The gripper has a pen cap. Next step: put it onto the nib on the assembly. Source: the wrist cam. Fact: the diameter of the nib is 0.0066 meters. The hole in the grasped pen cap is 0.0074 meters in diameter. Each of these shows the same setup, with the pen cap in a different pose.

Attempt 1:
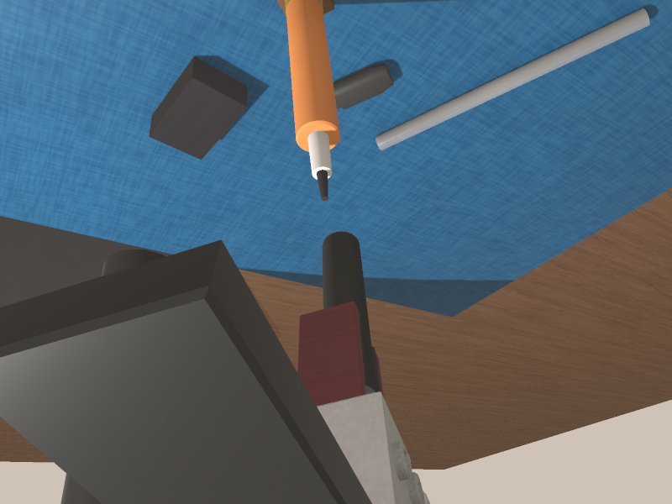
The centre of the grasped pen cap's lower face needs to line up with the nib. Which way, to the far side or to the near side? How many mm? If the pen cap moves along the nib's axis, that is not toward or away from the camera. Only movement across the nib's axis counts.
Near side, 3.3 mm
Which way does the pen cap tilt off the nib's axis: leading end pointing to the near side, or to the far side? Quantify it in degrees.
Far side, 22°
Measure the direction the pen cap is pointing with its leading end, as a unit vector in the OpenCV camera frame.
[-0.03, -0.58, 0.81]

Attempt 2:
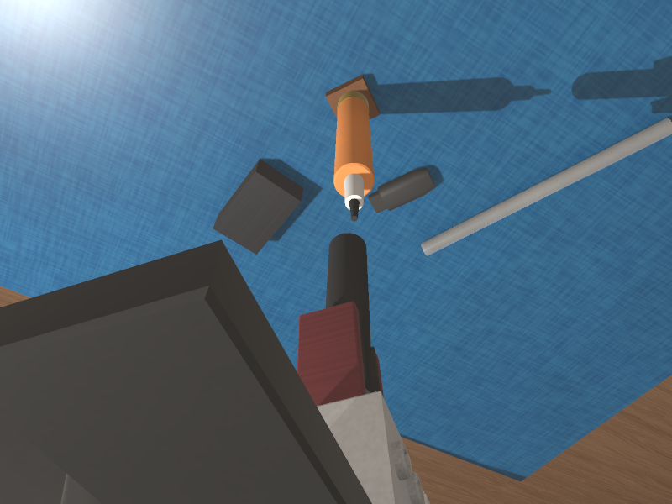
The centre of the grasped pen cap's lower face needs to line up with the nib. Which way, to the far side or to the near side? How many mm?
Far side, 1.3 mm
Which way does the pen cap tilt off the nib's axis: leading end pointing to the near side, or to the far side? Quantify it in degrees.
0°
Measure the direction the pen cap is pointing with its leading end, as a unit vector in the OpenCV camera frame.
[0.02, -0.58, 0.82]

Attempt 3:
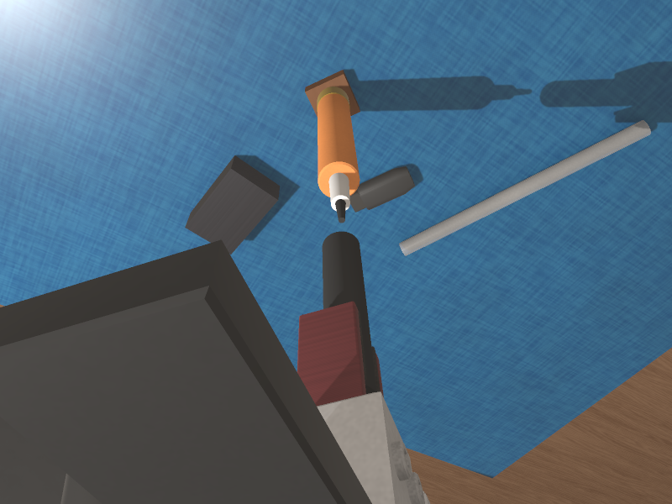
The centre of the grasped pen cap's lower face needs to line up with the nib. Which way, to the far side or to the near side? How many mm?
Near side, 1.2 mm
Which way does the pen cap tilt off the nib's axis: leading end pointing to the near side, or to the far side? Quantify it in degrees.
0°
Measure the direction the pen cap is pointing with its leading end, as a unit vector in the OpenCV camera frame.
[-0.03, -0.58, 0.81]

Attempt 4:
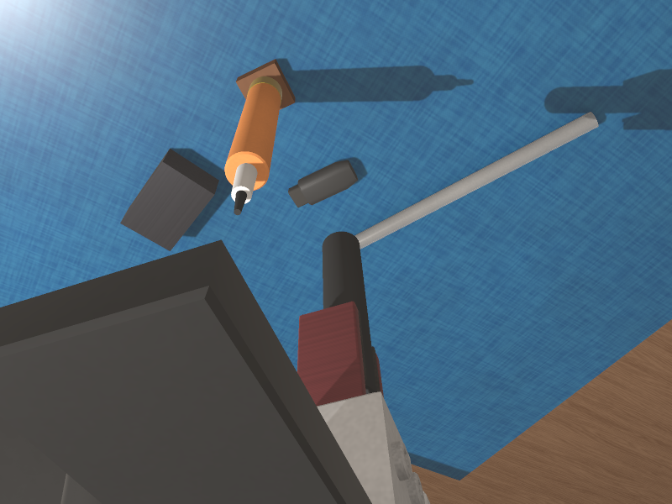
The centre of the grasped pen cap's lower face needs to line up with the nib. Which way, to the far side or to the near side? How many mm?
Near side, 4.0 mm
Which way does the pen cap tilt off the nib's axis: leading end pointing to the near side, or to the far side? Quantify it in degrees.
0°
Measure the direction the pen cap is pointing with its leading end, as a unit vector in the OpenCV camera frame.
[-0.03, -0.58, 0.81]

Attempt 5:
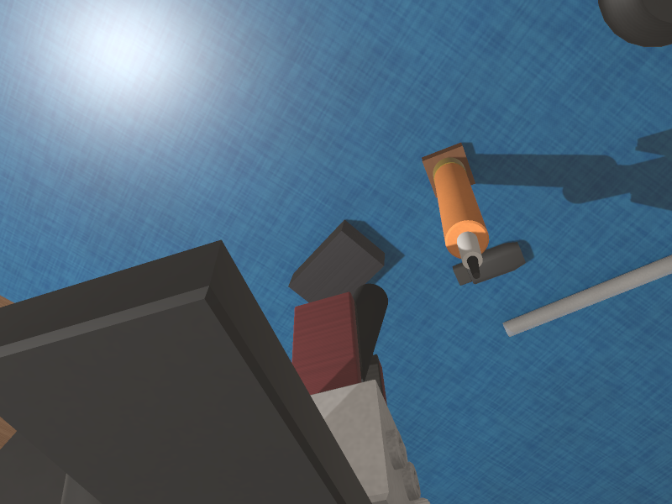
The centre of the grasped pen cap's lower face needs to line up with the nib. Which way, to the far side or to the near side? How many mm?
Near side, 4.5 mm
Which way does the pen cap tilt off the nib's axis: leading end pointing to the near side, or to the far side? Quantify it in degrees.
Far side, 14°
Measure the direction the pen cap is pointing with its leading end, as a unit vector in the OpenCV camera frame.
[0.19, -0.21, 0.96]

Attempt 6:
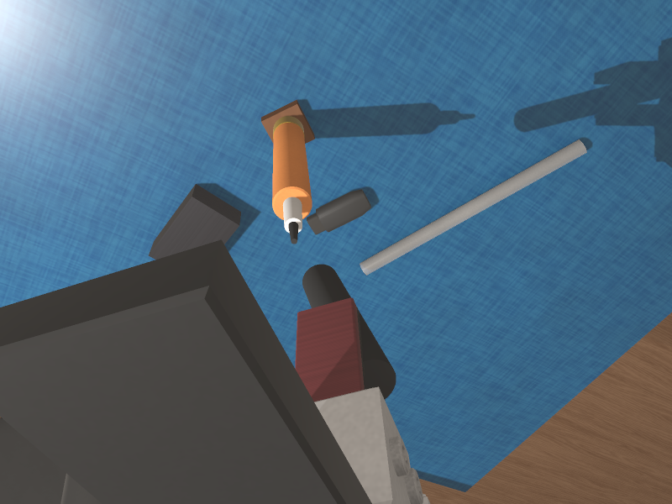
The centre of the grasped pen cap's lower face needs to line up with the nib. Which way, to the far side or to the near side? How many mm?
Near side, 3.1 mm
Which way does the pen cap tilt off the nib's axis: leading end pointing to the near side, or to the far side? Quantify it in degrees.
Far side, 13°
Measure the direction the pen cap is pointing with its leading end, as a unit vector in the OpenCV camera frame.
[-0.22, -0.33, 0.92]

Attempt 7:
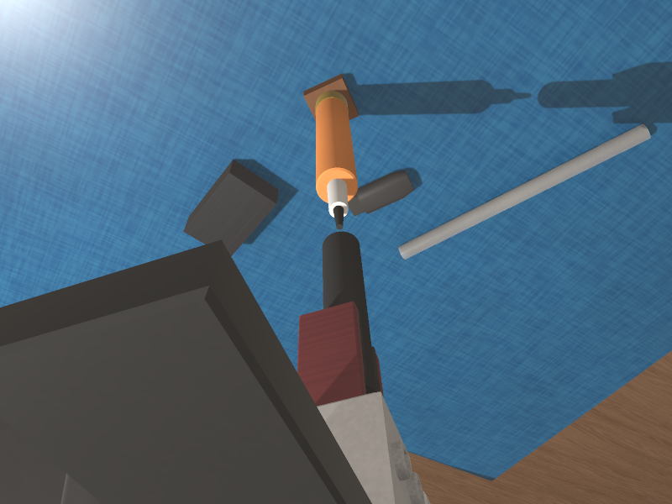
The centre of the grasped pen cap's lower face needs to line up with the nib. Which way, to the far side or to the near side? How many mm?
0.0 mm
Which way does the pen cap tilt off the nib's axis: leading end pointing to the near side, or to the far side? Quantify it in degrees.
0°
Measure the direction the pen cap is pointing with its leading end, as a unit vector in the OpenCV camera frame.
[-0.03, -0.58, 0.81]

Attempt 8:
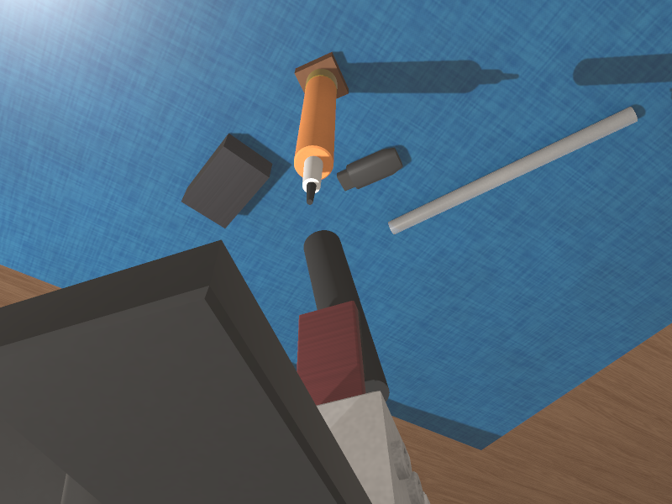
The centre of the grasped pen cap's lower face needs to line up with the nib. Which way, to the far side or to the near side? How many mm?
Far side, 1.8 mm
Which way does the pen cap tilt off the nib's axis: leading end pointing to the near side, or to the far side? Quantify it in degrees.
Far side, 4°
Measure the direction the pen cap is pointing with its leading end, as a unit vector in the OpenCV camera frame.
[-0.18, -0.58, 0.80]
